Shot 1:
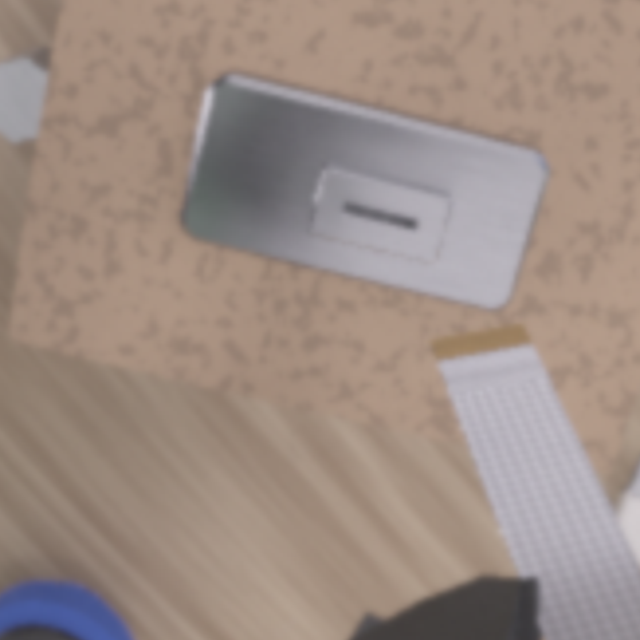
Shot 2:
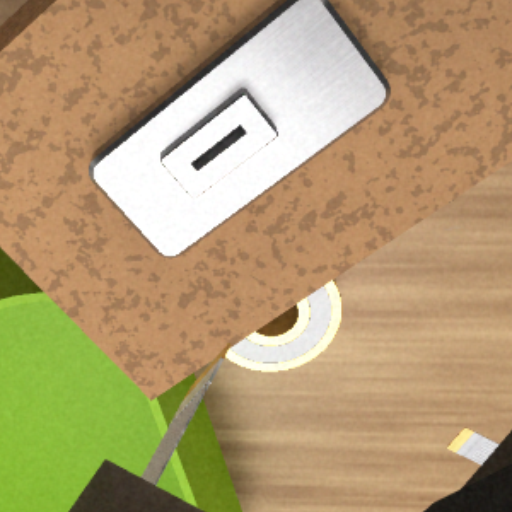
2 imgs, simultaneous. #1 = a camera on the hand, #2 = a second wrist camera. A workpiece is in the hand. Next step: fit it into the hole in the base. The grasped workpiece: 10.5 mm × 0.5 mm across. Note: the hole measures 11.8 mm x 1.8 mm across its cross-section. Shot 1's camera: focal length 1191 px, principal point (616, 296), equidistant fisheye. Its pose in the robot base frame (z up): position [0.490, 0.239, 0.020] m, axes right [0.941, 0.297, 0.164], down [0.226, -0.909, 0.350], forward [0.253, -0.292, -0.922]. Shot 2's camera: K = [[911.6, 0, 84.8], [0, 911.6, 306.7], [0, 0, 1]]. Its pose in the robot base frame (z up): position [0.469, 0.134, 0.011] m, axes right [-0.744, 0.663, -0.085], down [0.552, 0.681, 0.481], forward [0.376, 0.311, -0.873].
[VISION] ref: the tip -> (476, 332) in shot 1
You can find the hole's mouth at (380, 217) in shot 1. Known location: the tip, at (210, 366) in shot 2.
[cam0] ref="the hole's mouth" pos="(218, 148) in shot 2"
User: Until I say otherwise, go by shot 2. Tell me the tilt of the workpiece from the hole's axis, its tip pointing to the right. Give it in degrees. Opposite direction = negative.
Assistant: 18.3
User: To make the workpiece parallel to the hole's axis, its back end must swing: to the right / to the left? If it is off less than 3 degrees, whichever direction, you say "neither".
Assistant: right
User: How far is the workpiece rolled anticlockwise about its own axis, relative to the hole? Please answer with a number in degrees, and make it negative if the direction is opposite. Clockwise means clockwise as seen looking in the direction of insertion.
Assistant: 18.8
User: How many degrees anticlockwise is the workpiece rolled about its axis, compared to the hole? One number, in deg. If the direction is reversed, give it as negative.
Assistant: 18.8
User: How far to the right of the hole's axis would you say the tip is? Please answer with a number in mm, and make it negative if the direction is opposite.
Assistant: -4.7
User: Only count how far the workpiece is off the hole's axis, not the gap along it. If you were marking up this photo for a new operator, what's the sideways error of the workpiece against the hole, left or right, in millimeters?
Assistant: Left, 4.7 mm
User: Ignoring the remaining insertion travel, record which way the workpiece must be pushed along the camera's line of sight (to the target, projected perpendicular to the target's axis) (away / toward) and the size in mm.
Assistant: Toward, 12.0 mm
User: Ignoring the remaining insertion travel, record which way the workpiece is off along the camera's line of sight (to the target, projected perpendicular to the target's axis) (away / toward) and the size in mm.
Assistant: Away, 12.0 mm
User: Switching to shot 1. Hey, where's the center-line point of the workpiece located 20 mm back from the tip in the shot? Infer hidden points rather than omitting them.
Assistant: (528, 453)
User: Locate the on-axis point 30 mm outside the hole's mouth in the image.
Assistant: (375, 282)
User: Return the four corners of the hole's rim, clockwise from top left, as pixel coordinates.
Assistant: (345, 203), (417, 220), (414, 231), (342, 213)
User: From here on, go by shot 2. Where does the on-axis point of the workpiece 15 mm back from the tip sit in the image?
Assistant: (178, 425)
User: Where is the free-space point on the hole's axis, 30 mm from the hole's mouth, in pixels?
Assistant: (226, 207)
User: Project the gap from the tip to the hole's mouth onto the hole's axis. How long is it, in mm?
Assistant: 59.5 mm
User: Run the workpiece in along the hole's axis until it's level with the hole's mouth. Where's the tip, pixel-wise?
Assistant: (200, 207)
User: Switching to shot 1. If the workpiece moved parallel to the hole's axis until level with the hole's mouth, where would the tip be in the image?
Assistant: (456, 188)
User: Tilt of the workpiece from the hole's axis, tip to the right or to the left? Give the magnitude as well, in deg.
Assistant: 11.1 degrees left
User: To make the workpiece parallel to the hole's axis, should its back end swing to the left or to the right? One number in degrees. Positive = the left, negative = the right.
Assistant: 11.1
